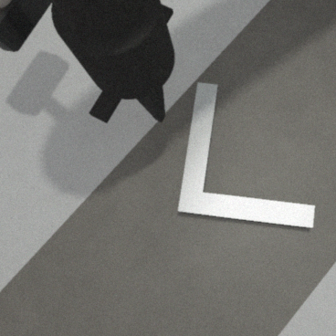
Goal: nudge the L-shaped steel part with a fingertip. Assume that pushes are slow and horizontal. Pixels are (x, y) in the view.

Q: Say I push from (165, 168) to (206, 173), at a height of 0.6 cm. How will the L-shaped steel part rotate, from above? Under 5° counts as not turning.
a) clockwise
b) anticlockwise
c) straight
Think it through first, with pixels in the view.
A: In the view, it goes mostly right.
The center of mass is at (224, 175).
The push's line passes through the center of mass.
Pushing right, through the center of mass, slides it with almost no turn.
Answer: c
